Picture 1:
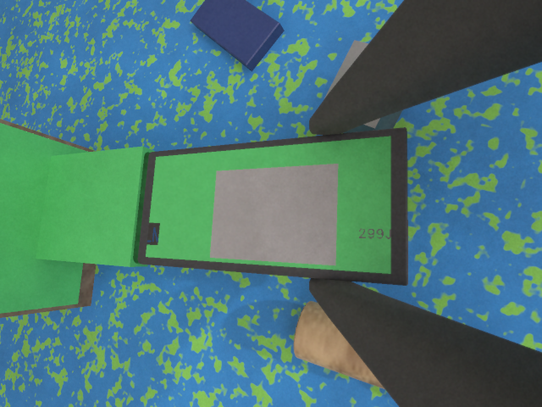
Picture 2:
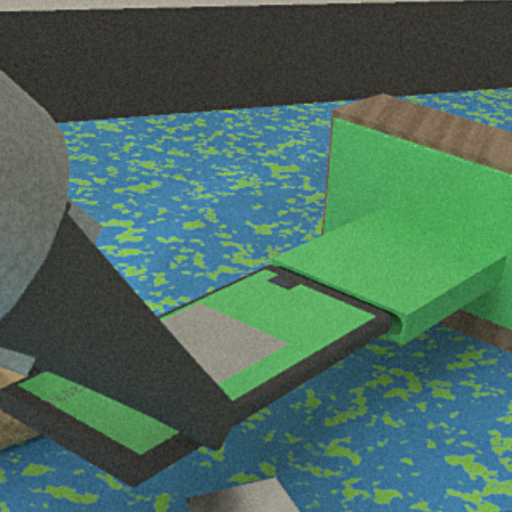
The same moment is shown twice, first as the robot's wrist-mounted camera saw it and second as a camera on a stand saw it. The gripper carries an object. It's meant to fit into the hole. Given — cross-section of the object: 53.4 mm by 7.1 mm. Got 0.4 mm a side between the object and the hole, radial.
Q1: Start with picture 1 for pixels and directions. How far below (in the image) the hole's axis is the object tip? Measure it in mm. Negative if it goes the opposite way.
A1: 0.2
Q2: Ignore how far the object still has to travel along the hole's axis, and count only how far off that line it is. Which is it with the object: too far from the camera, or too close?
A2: Too close to the camera, 2.8 mm.
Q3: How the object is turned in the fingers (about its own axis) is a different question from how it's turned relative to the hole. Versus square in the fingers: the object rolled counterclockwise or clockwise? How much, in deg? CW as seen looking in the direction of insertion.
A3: Clockwise, 9 deg
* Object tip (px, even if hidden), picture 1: [148, 207]
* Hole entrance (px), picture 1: [145, 206]
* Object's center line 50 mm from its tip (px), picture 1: [240, 206]
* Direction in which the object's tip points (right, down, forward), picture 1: [-0.91, 0.01, 0.41]
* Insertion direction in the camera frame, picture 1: [-0.91, 0.01, 0.41]
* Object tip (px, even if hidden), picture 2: [327, 297]
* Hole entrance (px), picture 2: [335, 300]
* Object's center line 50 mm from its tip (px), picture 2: [228, 349]
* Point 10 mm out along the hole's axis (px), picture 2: [317, 310]
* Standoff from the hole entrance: 4.5 mm
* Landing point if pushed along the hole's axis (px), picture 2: [335, 292]
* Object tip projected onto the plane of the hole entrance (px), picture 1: [141, 207]
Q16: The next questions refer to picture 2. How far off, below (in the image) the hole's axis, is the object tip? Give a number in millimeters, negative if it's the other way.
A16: -2.4
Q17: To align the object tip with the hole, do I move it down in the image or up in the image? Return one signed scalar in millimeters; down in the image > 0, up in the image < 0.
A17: 2.4
